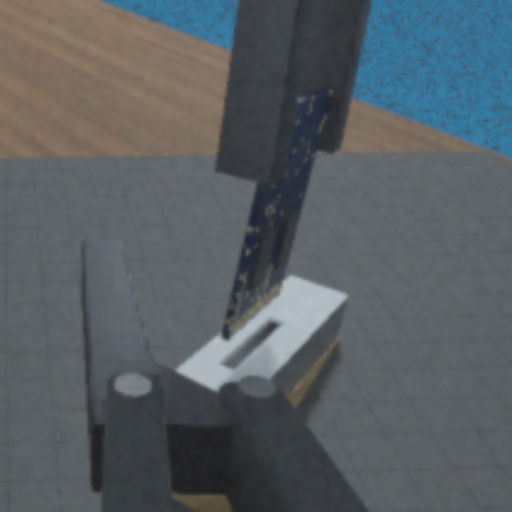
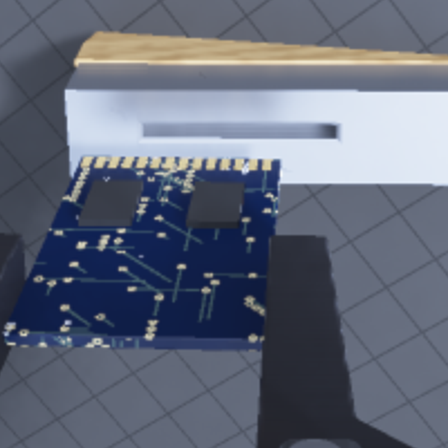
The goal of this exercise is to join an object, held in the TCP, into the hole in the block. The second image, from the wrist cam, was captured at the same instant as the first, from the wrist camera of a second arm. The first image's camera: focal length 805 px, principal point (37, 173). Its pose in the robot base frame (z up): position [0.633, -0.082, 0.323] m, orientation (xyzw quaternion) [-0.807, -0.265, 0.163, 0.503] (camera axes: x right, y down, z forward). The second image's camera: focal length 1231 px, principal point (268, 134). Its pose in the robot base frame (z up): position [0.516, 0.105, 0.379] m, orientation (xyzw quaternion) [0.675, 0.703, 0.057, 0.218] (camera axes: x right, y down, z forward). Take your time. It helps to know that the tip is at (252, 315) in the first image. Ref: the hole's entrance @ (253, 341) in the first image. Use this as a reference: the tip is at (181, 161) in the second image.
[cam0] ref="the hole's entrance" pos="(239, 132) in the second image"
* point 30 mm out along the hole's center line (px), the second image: (227, 221)

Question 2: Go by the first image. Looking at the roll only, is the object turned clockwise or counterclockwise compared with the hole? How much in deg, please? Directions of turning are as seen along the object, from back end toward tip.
0 deg
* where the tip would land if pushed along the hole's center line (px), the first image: (243, 355)
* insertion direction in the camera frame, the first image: [-0.12, 0.95, 0.29]

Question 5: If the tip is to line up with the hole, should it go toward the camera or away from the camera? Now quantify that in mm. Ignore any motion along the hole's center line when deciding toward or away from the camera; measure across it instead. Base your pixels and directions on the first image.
away, 7.8 mm

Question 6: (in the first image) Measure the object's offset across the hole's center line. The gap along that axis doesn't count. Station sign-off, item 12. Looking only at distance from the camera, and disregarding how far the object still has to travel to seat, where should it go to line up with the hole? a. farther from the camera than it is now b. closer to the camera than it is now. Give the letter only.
a
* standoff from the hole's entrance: 9.3 mm
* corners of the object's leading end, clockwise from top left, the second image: (82, 155), (281, 158), (281, 168), (83, 165)

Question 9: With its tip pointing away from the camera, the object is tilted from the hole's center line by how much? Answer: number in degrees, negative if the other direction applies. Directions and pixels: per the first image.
2

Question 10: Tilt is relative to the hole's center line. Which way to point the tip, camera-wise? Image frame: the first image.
Toward the camera.
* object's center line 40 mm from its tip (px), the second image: (141, 310)

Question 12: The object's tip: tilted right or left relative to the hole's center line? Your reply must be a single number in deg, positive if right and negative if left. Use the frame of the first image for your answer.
-1

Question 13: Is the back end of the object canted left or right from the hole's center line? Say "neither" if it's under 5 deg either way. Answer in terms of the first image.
neither
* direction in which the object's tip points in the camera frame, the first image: [-0.13, 0.94, 0.32]
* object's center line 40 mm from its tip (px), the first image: (297, 130)
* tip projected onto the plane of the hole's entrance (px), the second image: (187, 137)
